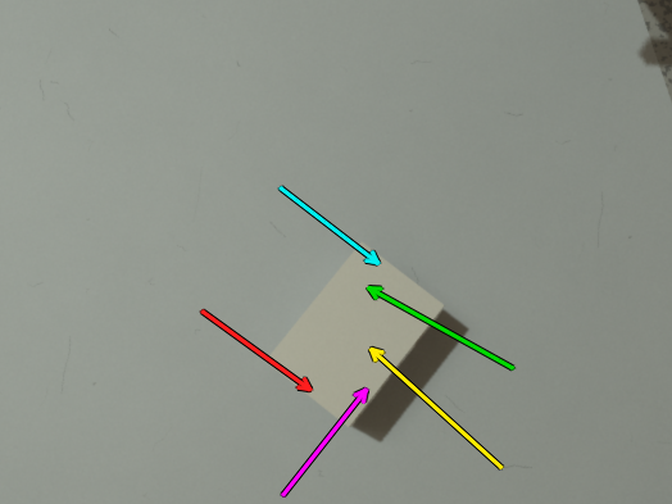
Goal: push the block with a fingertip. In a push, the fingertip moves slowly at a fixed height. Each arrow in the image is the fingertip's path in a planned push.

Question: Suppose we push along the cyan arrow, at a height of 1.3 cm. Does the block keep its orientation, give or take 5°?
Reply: No

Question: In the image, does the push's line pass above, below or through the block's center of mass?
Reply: Above it

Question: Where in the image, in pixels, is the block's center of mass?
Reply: [356, 337]

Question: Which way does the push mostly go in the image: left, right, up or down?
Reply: right

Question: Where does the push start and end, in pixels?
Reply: From [281, 188] to [377, 262]
